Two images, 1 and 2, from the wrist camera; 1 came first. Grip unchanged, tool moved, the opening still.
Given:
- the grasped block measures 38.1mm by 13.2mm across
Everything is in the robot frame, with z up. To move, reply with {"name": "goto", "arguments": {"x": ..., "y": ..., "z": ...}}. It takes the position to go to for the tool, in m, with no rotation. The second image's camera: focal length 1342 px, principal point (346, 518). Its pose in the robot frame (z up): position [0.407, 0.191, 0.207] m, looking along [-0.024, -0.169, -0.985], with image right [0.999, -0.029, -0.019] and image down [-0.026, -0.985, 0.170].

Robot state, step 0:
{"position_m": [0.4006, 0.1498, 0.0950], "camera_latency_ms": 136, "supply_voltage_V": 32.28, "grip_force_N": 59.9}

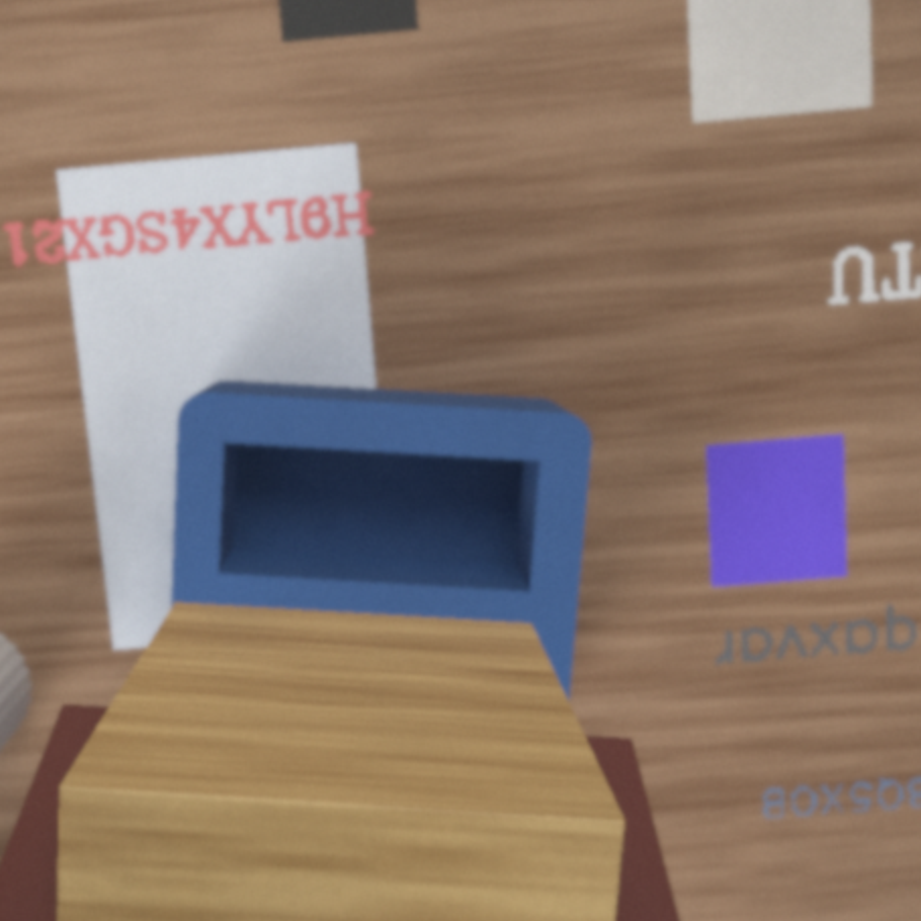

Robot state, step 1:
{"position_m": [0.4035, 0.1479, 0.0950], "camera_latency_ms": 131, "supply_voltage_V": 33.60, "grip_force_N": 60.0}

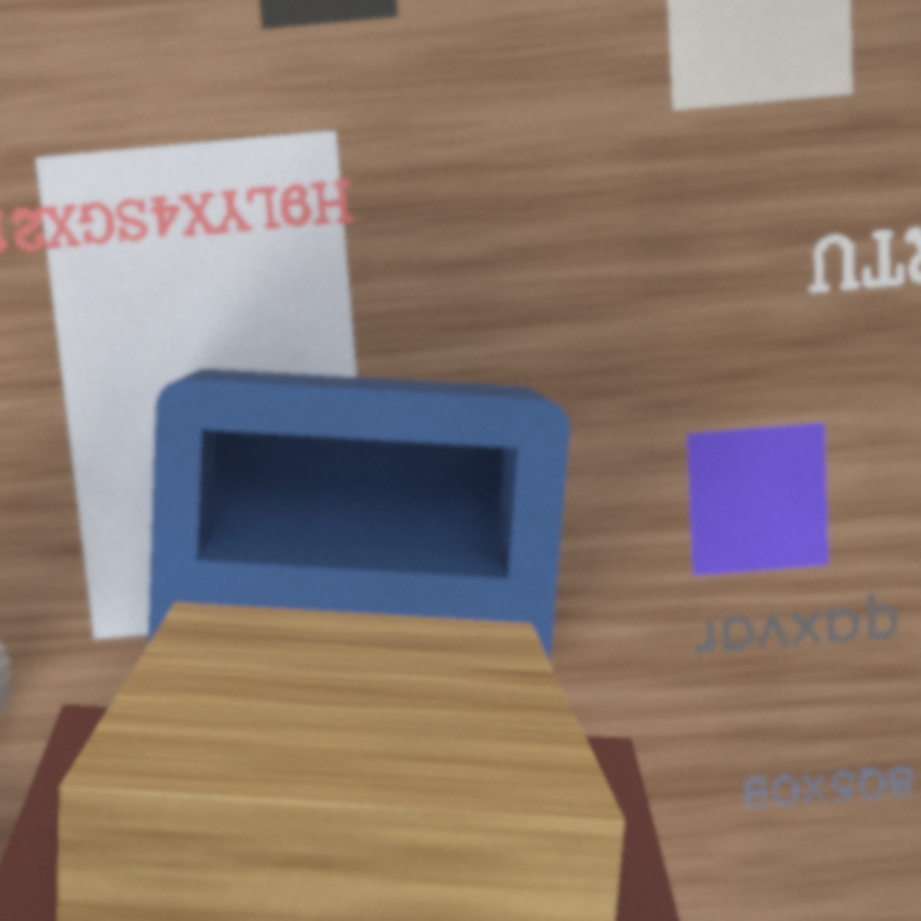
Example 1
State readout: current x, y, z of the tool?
[0.4035, 0.1479, 0.0950]

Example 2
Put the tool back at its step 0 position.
{"name": "goto", "arguments": {"x": 0.4006, "y": 0.1498, "z": 0.0950}}

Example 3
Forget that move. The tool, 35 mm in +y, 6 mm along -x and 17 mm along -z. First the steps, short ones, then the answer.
Now at [0.4035, 0.1479, 0.0950]
Move by [-0.0060, 0.0350, -0.0170]
x: 0.4035 - 0.0060 = 0.3975
y: 0.1479 + 0.0350 = 0.1829
z: 0.0950 - 0.0170 = 0.0780
Answer: {"name": "goto", "arguments": {"x": 0.3975, "y": 0.1829, "z": 0.0780}}
